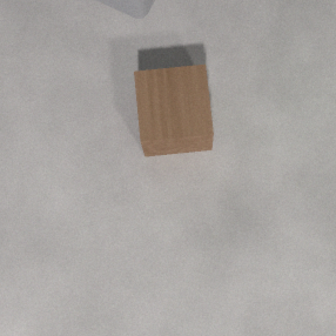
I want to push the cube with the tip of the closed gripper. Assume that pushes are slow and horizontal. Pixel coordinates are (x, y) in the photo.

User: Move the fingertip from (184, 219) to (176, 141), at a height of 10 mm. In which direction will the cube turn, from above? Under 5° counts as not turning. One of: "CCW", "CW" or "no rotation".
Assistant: no rotation
